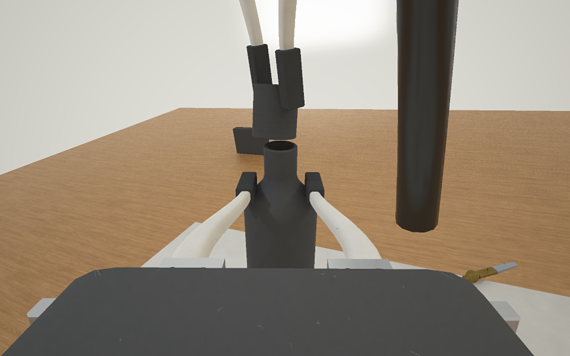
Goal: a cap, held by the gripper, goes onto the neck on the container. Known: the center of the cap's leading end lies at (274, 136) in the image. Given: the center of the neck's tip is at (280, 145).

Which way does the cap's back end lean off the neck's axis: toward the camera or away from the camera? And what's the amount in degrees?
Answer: away, 10°

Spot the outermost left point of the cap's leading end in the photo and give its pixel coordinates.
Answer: (252, 135)

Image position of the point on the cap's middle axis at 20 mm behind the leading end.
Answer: (276, 92)

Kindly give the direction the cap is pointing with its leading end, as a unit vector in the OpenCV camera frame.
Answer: [-0.05, 0.96, 0.26]

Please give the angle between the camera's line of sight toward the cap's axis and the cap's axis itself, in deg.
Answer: 82°

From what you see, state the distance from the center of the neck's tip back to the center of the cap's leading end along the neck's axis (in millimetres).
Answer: 3.2 mm

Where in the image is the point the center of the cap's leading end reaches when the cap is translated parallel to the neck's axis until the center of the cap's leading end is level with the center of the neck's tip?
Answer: (274, 143)

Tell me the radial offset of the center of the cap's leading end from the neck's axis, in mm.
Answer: 4.7 mm
